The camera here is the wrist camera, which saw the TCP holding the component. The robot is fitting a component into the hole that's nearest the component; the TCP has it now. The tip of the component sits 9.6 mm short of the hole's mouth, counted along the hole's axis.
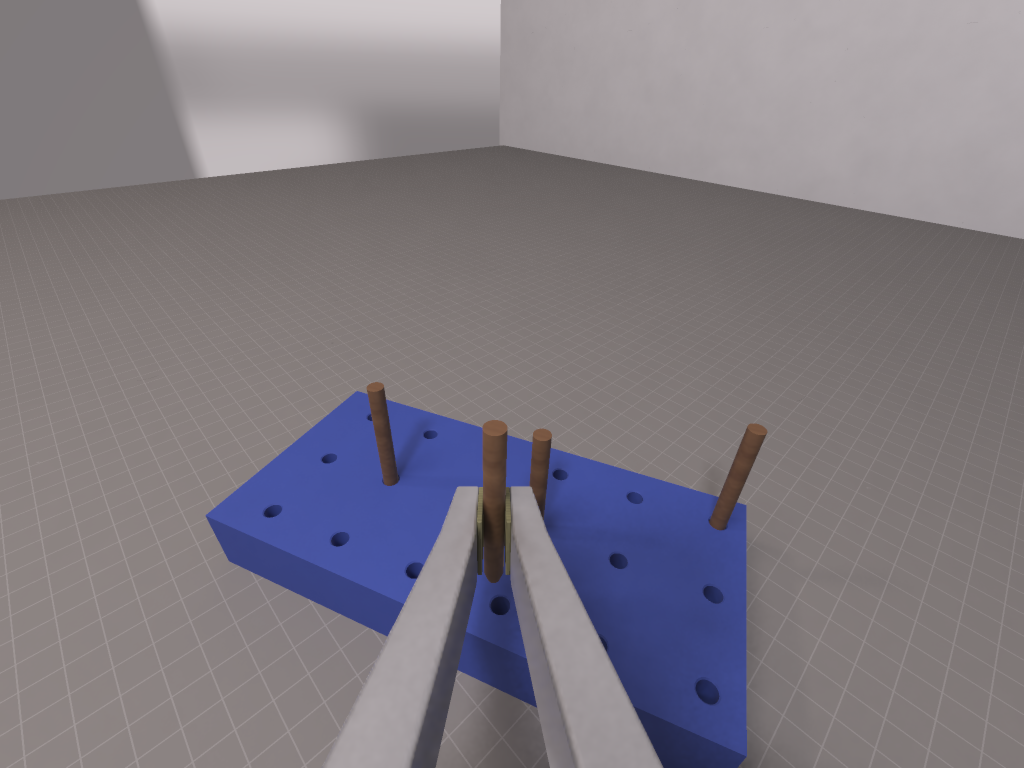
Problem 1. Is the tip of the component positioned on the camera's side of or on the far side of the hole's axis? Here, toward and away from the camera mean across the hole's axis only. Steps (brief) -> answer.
Bottom at (493, 577), hole at (500, 604)
Gap along the axis ≈ 9.6 mm
Pushed straight in, it lands at (493, 598)
Its miss has a component of 6.6 px away from the camera
Scale that way ≈ 3.49 px/mm
Offset = 6.6 / 3.49 = 1.9 mm
Final answer: far side
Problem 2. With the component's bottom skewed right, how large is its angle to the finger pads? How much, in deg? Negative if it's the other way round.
0
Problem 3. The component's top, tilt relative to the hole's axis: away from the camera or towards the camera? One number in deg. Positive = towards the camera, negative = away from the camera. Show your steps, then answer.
If it were straight, the component would be seen about 33° from end-on
It's seen about 33° from end-on
Its top leans 33 - 33 = 0°
Final answer: 0
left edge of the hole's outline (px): (490, 604)
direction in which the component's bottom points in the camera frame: [-0.03, 0.83, 0.56]
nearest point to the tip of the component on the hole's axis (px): (500, 584)
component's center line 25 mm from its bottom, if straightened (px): (494, 513)
